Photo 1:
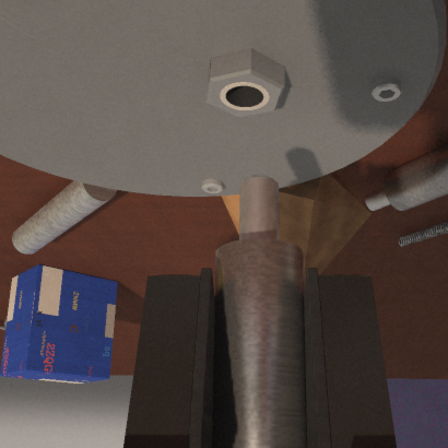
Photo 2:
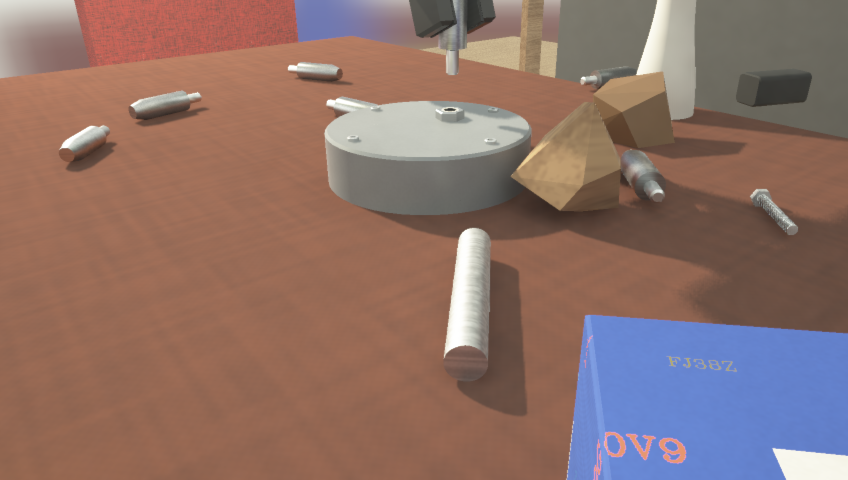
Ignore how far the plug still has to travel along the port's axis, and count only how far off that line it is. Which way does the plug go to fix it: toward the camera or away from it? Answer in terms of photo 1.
Away from the camera, 1.9 mm.

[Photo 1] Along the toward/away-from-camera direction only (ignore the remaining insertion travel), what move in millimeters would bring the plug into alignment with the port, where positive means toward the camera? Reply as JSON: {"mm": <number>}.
{"mm": -1.9}

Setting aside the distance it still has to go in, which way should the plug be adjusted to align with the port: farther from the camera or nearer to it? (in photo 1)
Farther

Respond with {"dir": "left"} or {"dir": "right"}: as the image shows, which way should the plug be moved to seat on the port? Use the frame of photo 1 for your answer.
{"dir": "left"}
